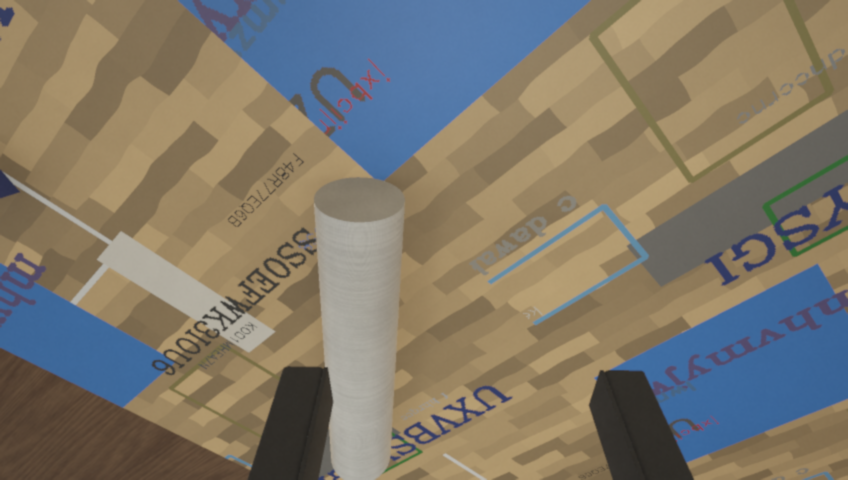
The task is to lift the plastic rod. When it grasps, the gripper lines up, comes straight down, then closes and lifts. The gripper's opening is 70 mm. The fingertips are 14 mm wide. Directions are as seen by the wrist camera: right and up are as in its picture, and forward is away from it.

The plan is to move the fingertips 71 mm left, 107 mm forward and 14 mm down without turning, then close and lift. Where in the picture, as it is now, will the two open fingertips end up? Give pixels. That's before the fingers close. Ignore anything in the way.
(229, 347) and (371, 349)

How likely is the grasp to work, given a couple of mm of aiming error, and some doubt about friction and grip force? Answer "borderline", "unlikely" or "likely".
unlikely
